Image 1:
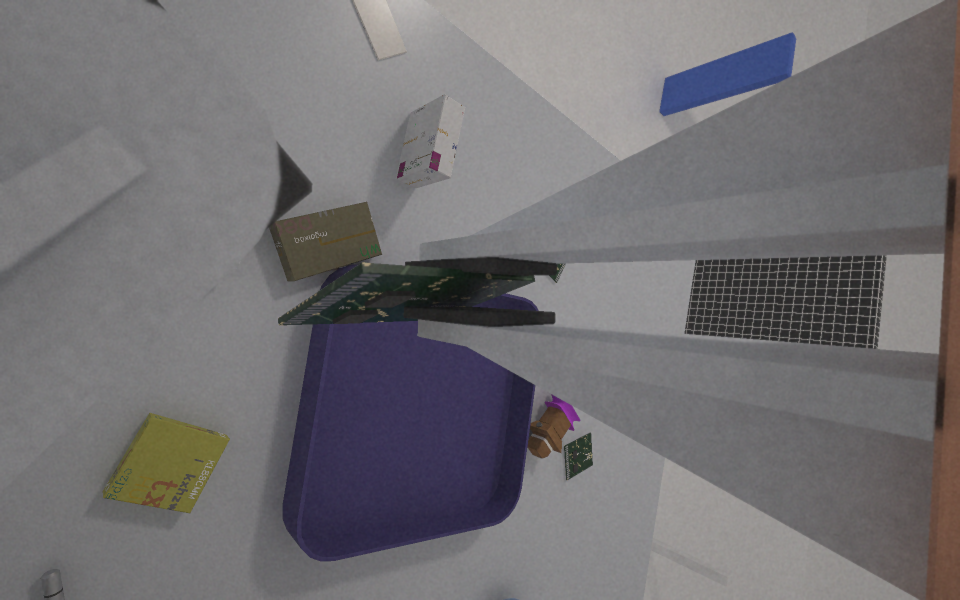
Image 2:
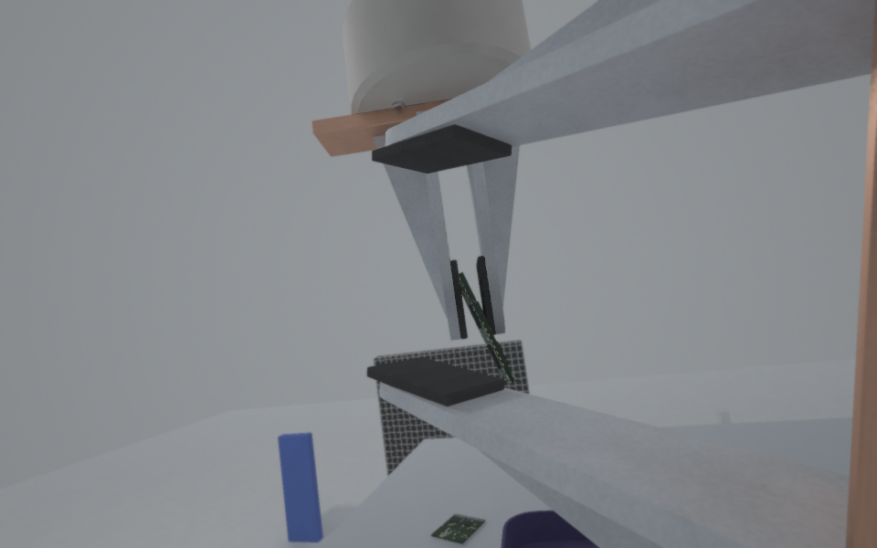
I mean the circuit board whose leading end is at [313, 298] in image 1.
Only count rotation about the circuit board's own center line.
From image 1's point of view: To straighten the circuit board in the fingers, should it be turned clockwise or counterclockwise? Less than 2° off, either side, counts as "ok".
Clockwise
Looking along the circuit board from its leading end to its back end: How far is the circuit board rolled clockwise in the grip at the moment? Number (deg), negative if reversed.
-17
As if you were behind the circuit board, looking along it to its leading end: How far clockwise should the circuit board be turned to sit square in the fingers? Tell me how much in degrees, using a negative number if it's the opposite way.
-17
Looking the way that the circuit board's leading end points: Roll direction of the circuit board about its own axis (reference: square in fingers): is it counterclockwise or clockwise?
Clockwise
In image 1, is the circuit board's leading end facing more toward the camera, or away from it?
Toward
